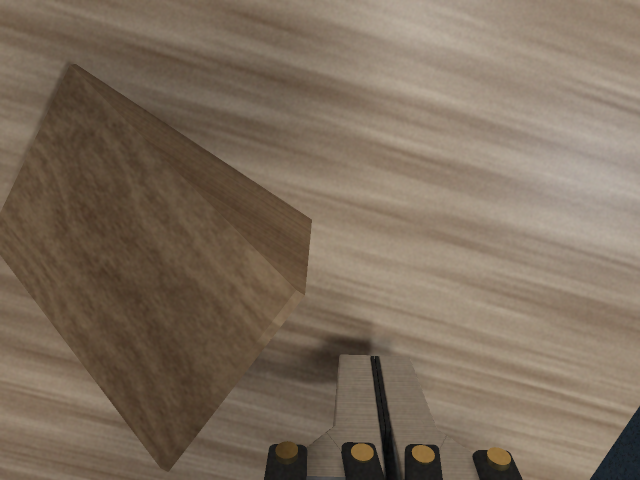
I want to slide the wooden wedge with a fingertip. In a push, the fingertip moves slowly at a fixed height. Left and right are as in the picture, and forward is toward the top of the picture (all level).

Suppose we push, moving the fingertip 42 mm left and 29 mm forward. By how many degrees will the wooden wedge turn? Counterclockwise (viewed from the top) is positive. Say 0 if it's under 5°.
0

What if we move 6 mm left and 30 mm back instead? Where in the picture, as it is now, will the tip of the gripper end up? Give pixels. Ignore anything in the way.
(348, 470)
